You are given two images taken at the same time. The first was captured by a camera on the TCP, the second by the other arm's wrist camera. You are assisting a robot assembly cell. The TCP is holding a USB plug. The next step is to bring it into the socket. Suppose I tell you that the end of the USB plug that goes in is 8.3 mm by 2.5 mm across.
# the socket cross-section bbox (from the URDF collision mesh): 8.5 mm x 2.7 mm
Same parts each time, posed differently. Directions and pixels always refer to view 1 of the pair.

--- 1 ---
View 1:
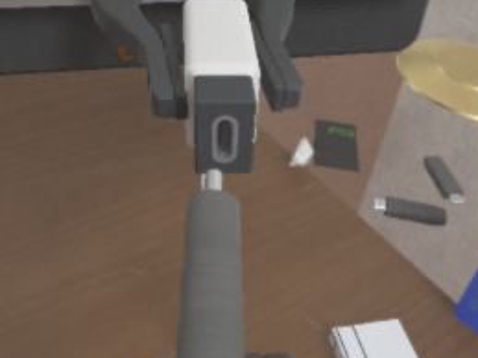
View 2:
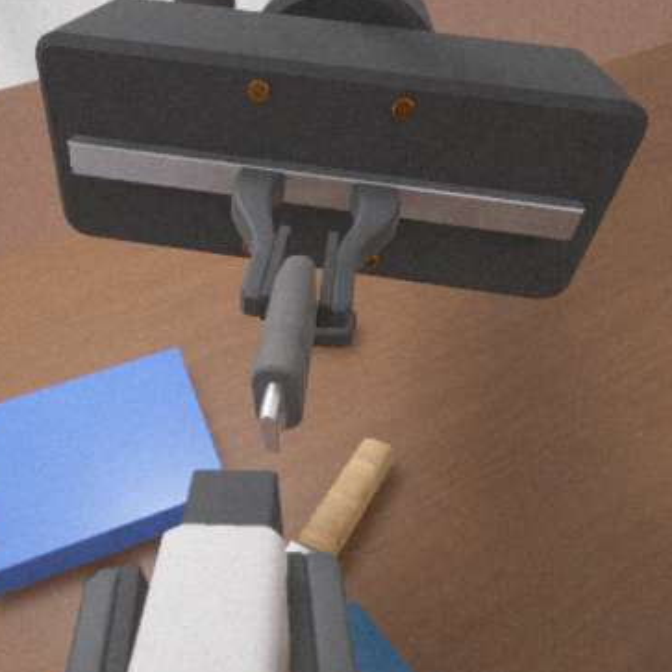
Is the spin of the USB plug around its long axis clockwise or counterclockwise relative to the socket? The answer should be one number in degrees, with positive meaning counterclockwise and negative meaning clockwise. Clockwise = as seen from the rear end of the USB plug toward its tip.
-2

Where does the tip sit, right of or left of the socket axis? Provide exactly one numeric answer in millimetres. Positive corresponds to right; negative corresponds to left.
-3

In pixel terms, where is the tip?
(212, 188)

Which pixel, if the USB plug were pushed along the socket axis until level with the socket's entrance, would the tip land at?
(209, 139)

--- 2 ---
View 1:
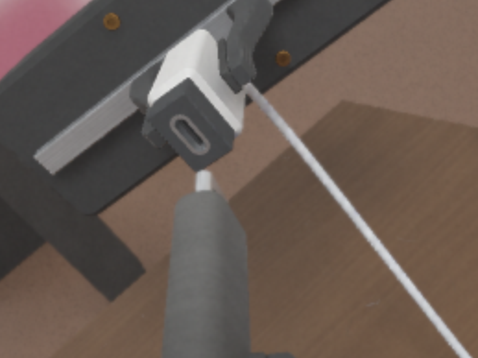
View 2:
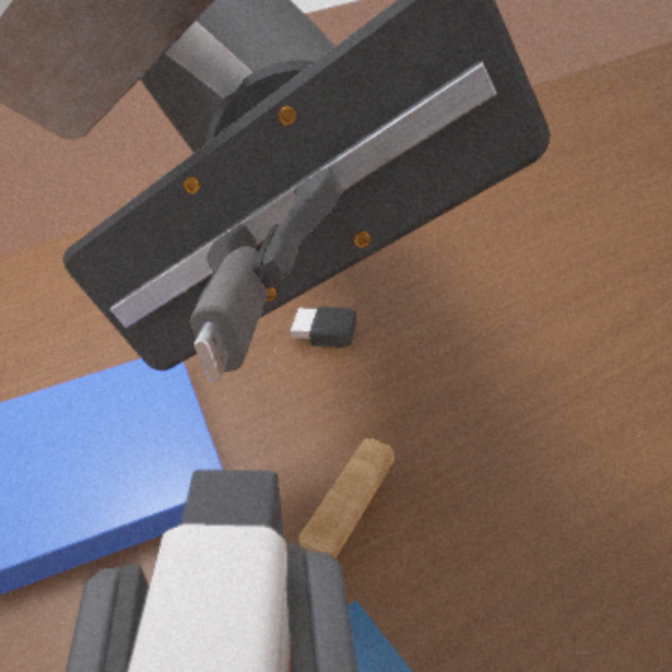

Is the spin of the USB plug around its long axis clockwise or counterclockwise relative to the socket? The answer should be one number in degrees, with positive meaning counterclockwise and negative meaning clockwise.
-15

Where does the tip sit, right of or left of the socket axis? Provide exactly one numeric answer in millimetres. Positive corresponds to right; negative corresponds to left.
6

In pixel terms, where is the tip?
(212, 188)

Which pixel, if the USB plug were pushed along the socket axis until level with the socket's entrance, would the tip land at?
(224, 109)

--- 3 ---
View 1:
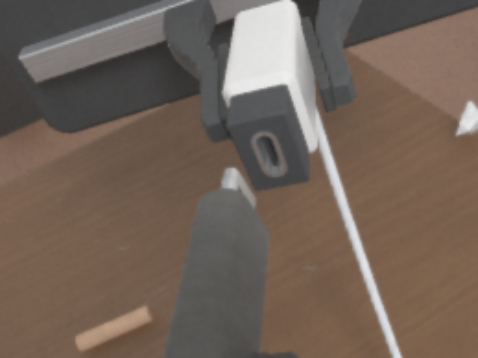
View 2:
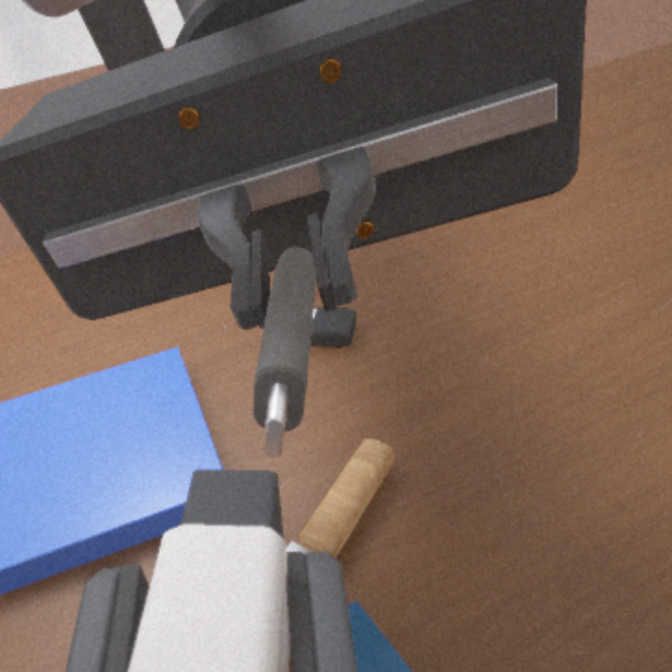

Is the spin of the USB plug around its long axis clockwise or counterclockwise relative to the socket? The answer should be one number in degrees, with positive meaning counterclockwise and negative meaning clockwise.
7

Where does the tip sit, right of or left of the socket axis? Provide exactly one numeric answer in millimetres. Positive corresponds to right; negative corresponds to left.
-4

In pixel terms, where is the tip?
(240, 186)

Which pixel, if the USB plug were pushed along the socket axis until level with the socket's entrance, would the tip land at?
(244, 147)
